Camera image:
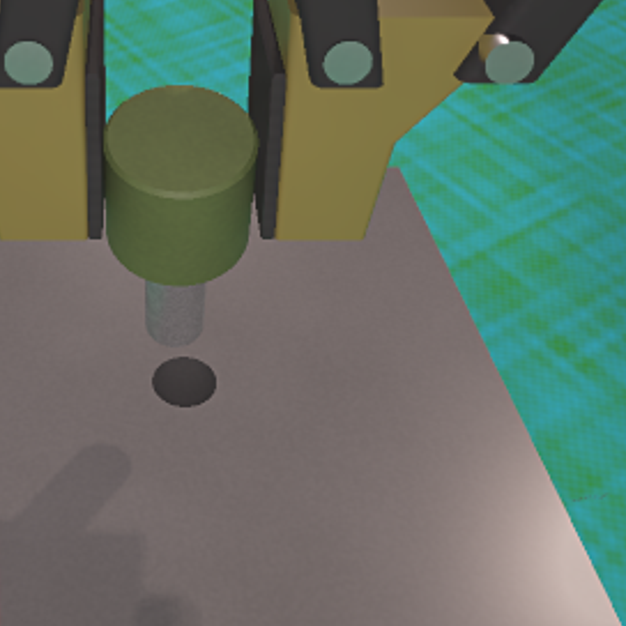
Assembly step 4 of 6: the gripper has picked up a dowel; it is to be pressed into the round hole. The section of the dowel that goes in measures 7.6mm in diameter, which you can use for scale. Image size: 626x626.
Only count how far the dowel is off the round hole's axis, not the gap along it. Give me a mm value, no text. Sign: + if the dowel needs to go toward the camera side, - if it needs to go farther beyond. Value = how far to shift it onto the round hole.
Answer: -4.1
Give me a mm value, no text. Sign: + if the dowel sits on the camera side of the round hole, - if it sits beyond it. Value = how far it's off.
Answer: 4.1
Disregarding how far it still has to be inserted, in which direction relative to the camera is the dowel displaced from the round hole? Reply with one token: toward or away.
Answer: toward
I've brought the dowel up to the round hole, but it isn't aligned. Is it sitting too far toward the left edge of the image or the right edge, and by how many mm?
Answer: The left edge, 1.6 mm
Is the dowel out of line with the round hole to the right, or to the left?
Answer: left
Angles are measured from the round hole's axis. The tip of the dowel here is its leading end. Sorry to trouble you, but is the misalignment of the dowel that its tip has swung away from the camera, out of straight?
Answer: Yes
